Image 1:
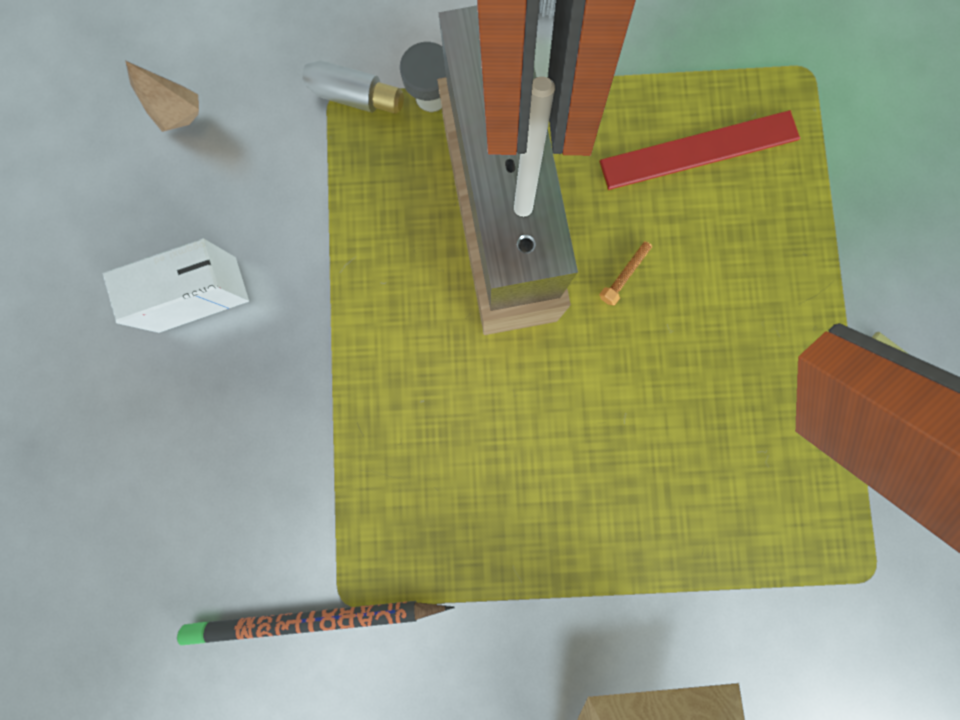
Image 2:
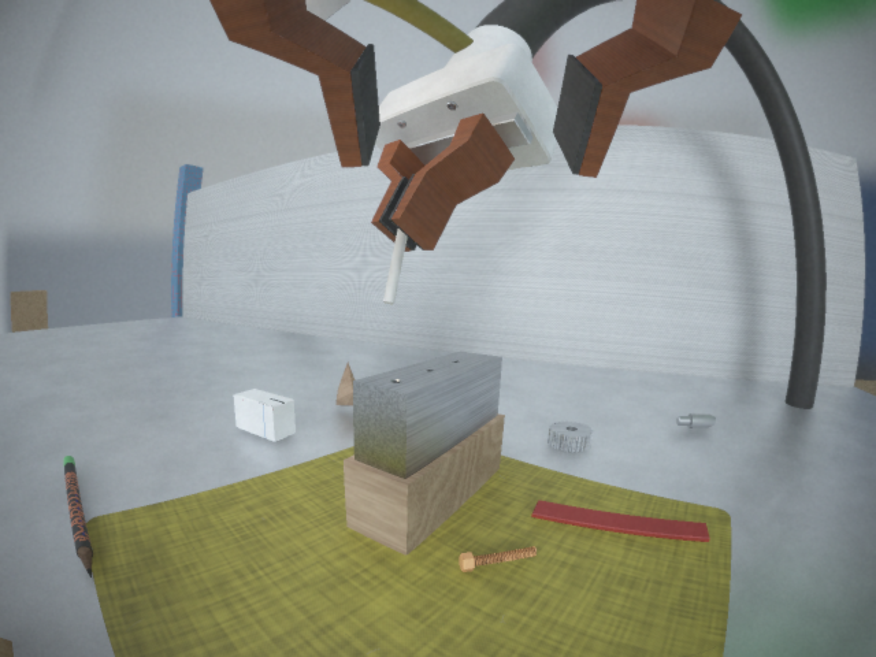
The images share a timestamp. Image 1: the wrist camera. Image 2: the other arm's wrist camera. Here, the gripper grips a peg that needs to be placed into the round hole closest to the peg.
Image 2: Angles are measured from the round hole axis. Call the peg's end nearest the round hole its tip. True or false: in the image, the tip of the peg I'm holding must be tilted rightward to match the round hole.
True

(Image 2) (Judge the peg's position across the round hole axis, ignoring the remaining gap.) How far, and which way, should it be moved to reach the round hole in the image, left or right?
4.2 mm right

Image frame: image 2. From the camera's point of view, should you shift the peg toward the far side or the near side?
The near side

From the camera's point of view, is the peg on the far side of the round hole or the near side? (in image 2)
The far side

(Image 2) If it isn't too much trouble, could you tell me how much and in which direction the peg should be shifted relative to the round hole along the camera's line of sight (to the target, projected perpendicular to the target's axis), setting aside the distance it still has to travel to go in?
1.2 mm toward the camera

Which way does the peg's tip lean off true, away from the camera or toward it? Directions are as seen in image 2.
Toward

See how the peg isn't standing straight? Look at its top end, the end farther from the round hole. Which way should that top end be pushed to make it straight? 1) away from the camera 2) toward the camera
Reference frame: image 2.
2
